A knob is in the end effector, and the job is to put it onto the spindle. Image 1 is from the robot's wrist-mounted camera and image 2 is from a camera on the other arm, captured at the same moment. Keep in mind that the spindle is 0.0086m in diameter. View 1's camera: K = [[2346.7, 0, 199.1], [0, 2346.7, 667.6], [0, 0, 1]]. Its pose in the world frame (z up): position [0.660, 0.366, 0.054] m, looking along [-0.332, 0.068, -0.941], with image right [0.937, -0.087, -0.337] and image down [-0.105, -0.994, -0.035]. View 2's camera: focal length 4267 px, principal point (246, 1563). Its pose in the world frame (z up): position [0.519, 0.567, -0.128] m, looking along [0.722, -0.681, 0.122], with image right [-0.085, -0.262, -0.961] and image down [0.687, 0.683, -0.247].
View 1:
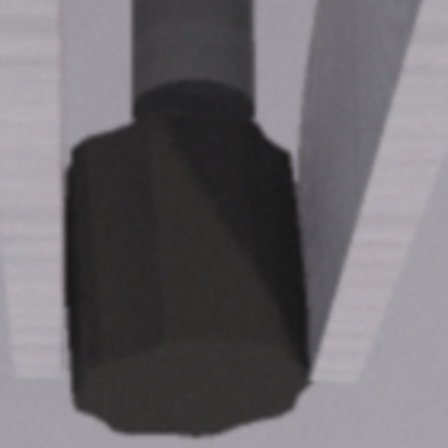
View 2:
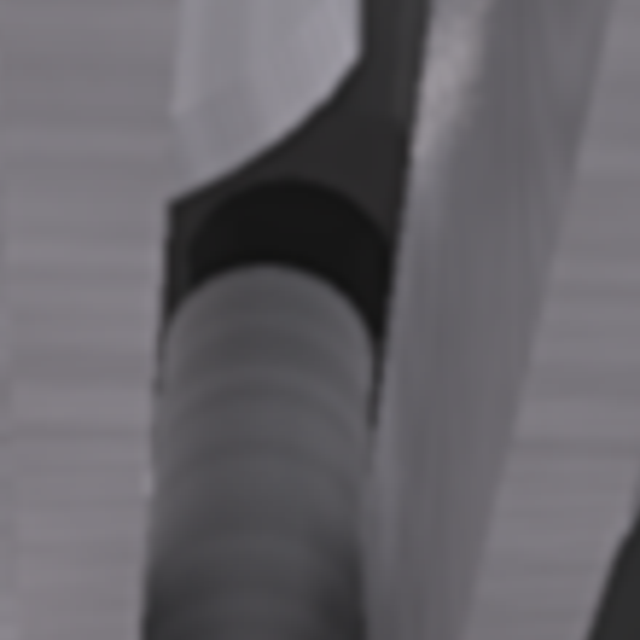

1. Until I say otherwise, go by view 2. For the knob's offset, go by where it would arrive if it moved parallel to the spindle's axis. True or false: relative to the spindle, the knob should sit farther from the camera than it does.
True
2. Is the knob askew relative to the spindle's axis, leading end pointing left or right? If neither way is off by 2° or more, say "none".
none
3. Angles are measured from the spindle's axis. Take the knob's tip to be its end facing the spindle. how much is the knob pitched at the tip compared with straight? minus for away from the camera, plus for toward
+4°
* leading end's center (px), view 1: (174, 169)
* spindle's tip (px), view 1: (193, 112)
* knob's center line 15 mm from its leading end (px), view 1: (192, 371)
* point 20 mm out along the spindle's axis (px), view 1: (195, 383)
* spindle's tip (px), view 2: (266, 363)
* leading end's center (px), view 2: (289, 281)
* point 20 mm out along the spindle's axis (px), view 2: (279, 124)
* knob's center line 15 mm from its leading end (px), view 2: (302, 129)
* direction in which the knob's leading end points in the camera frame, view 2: [-0.05, 0.67, -0.74]
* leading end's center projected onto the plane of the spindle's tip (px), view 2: (287, 328)
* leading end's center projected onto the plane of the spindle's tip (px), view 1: (173, 121)
